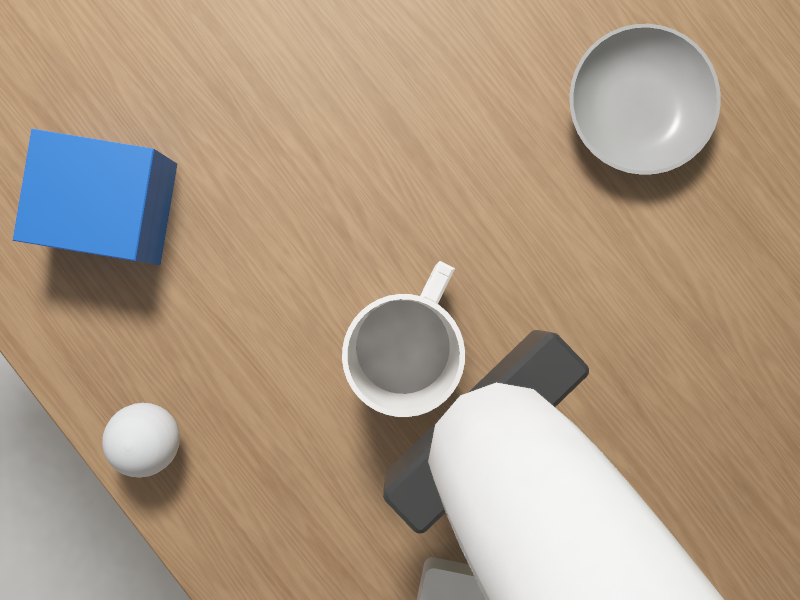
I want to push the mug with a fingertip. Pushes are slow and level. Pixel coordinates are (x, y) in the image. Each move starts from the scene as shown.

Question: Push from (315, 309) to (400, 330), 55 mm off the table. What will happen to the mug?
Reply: It slides, and turns clockwise by about 20° (seen from above).

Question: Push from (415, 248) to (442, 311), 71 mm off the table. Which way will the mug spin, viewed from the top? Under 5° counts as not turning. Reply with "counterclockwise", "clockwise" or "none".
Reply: clockwise
